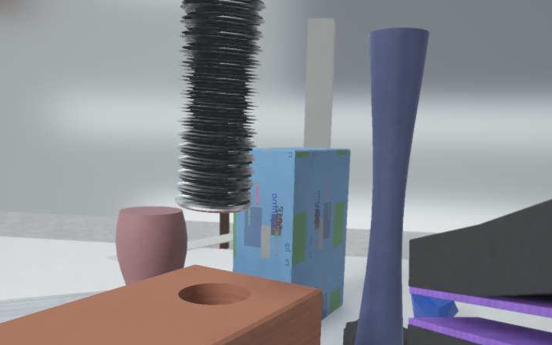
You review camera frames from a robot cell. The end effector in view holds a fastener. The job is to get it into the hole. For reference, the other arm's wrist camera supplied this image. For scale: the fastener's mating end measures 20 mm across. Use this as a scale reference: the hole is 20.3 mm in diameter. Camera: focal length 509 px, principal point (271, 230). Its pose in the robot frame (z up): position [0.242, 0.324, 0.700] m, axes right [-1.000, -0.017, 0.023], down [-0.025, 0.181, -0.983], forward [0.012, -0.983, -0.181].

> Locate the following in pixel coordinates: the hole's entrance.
(214, 293)
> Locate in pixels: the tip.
(214, 205)
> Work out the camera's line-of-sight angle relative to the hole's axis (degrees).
72°
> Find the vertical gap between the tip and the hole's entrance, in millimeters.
26.2 mm
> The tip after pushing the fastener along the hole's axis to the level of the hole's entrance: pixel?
(213, 304)
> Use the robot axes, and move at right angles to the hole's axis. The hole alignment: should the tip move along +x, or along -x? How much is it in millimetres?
+x, 1.0 mm
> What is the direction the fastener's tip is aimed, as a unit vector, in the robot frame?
[0.05, -0.07, -1.00]
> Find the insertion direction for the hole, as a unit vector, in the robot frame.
[0.00, 0.00, -1.00]
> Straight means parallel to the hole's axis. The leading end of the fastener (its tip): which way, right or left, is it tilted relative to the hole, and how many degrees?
Left, 2°
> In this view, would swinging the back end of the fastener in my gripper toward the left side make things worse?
No
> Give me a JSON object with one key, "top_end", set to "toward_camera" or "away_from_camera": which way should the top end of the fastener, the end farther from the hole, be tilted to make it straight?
{"top_end": "away_from_camera"}
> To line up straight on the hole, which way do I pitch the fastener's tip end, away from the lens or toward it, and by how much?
Toward the lens, 4°
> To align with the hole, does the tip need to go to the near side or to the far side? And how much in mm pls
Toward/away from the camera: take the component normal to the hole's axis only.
Far side, 9.5 mm
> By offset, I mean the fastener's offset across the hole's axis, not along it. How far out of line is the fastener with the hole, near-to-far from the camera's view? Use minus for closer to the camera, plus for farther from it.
-9.5 mm
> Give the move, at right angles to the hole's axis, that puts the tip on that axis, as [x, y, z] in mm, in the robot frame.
[1.0, -9.5, 0.0]
